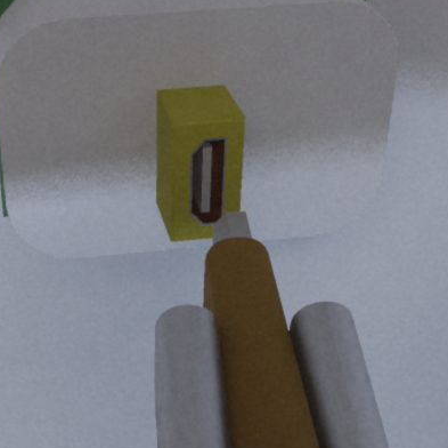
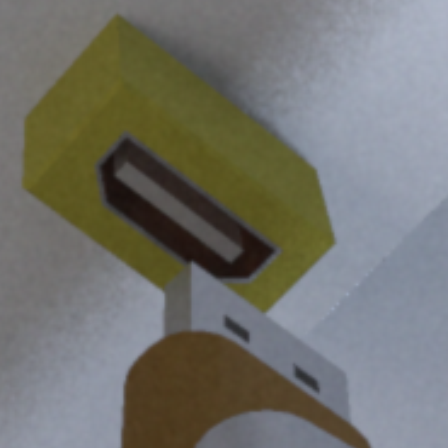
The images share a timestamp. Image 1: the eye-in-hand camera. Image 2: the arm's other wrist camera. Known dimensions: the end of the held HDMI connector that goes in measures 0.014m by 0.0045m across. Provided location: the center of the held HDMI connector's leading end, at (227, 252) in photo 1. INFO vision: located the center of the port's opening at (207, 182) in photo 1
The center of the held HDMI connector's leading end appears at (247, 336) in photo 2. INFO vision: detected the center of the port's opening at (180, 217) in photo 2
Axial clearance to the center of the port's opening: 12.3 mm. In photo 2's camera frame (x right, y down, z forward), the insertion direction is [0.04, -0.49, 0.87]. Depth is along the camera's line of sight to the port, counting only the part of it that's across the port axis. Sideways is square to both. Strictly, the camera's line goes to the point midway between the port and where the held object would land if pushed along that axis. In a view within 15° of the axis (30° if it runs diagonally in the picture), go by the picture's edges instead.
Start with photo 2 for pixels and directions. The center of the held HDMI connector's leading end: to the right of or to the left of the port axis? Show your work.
Leading end at (247, 336), port at (180, 217)
Gap along the axis ≈ 12.3 mm
Pushed straight in, it lands at (233, 253)
Its miss has a component of 48.0 px right
Scale that way ≈ 13.79 px/mm
Offset = 48.0 / 13.79 = 3.5 mm
=> right
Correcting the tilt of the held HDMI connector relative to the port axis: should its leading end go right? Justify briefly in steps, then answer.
Leading end at (247, 336)
10 mm back along its center line: (249, 429)
If it were straight, that would be at (260, 413)
The difference has a component of 12.4 px left
At about 15.84 px/mm, that's 12.4 / 15.84 = 0.8 mm
Its back end leans asin(0.8 / 10) = 5° that way, so its leading end points right
=> no
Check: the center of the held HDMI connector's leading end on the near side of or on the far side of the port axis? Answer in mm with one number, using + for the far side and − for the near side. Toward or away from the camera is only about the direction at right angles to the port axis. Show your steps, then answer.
Photo 2: leading end at (247, 336), port at (180, 217)
Photo 1: leading end at (227, 252), port at (207, 182)
Let g be the gap along the axis, d the offset away from photo 2's camera, and s the offset to the right in photo 2
s ≈ 3.5 mm
In photo 2 it looks 8.5 mm out along the axis: 0.44 g + 0.9 d - 0.02 s = 8.5
In photo 1 it looks -1.8 mm across the axis (right is positive): -0.91 d + 0.41 s = -1.8
Solving: g = 12.2 mm, d = 3.6 mm
=> 3.6
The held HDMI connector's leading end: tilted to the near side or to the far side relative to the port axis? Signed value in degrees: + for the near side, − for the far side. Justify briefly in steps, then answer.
If it were straight, the held HDMI connector would be seen about 30° from end-on
It's seen about 37° from end-on
Its back end leans 37 - 30 = 7° to the far side, so its leading end points to the near side
=> 7
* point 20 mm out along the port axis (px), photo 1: (240, 250)
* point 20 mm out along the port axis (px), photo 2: (196, 354)
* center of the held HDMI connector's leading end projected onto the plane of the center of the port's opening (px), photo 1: (208, 210)
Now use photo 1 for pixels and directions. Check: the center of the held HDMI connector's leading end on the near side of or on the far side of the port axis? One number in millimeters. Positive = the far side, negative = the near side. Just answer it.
4.7
